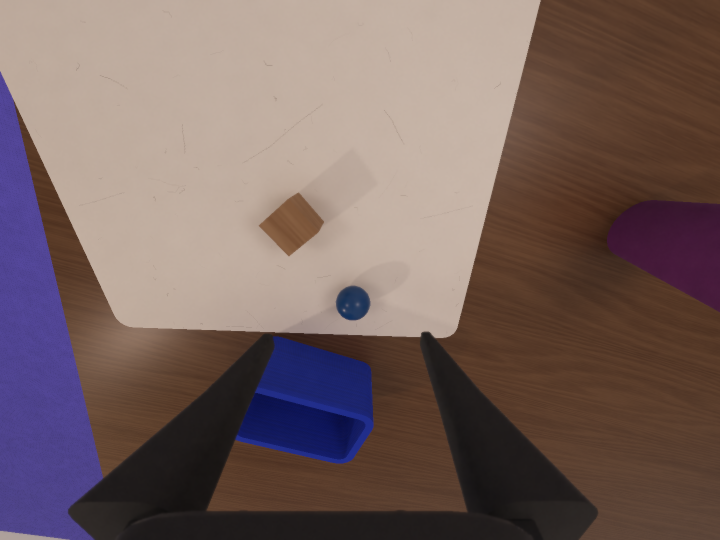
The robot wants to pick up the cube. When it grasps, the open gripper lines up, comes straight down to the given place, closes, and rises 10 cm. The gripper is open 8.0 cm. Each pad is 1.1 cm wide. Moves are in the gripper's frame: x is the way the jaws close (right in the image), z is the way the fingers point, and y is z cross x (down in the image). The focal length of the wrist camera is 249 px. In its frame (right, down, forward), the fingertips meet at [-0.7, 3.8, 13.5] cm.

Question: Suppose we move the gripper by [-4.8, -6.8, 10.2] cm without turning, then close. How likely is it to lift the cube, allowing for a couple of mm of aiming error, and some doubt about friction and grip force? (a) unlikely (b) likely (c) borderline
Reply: a
